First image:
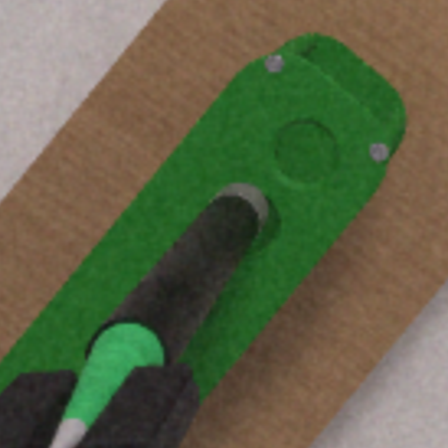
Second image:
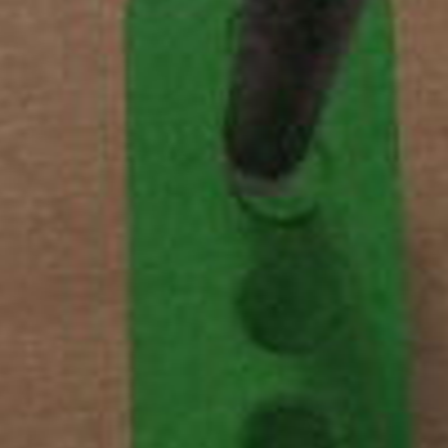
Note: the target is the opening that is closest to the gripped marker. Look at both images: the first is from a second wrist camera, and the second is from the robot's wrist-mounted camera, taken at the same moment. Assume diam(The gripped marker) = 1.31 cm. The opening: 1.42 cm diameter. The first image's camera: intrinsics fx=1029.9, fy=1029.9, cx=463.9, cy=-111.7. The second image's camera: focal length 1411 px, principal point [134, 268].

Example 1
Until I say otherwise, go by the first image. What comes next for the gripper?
Tilt the gripped marker's rear end 3° left, pivoting on its leading end. Move the gripped marker 1 mm right and 4 mm toward the bottom of the picture. Then push it straight in.
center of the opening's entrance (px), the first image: [245, 225]
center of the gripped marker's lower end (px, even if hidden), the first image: [240, 209]
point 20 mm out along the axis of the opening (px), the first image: [221, 253]
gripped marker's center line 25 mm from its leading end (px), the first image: [215, 243]
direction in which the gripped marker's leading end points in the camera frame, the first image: [-0.01, 0.03, 1.00]
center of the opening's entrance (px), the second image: [281, 173]
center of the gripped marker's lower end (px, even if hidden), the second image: [260, 158]
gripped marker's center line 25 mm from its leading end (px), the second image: [273, 109]
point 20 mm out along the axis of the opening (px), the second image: [288, 142]
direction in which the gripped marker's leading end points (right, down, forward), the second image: [0.01, 0.19, 0.98]
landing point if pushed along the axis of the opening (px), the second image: [260, 159]
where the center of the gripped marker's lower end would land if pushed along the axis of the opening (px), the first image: [241, 208]
